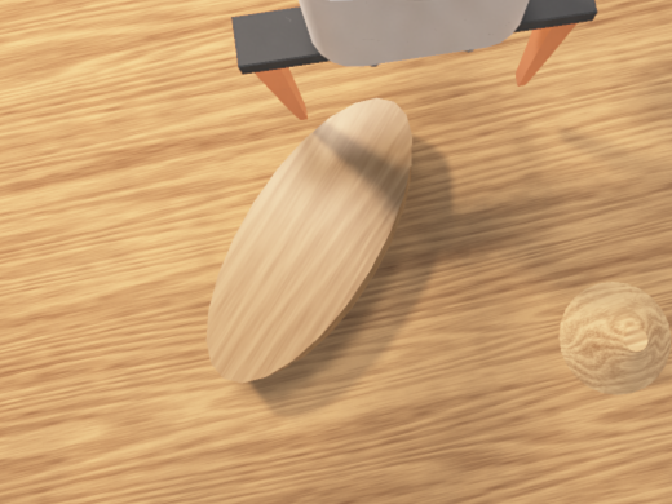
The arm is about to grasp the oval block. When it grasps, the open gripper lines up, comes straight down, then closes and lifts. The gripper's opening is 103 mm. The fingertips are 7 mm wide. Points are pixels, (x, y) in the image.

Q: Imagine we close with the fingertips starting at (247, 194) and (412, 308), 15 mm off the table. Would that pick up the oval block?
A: Yes
